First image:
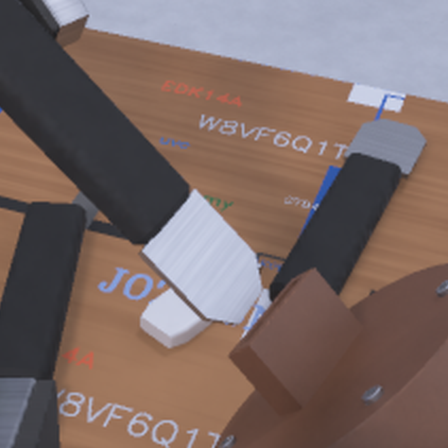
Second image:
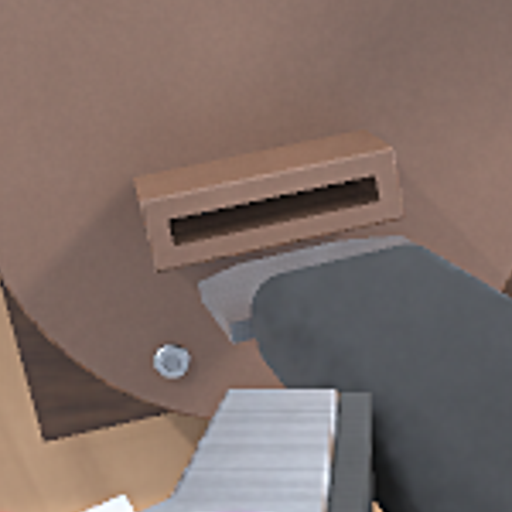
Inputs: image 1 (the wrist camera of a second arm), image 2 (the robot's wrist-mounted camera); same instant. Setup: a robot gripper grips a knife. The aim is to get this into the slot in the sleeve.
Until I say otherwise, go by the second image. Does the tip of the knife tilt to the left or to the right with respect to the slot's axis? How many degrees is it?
4° left
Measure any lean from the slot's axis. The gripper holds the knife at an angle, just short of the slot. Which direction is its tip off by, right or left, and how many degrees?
Left, 4 degrees
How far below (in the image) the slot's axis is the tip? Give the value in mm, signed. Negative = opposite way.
+5.5
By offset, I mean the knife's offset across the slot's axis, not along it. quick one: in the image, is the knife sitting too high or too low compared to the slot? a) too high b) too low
b
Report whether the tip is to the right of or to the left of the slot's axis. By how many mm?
1.4 mm right
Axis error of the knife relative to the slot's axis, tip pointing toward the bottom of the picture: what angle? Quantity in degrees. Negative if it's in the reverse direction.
+1
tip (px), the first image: (249, 307)
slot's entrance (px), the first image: (271, 310)
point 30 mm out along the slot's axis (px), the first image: (197, 222)
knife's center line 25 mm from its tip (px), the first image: (185, 239)
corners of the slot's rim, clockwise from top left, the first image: (293, 281), (301, 277), (248, 341), (239, 345)
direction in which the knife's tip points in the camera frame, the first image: [0.69, 0.68, 0.25]
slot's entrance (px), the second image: (275, 210)
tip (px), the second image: (290, 256)
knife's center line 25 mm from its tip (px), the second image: (333, 293)
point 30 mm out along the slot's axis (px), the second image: (308, 253)
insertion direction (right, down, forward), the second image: [-0.21, -0.28, 0.94]
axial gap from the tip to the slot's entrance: 3.4 mm
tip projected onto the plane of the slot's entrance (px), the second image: (286, 251)
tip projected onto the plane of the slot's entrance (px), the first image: (257, 317)
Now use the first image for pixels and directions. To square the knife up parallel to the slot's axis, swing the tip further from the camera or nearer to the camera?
nearer
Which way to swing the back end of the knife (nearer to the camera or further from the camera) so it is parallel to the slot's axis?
further
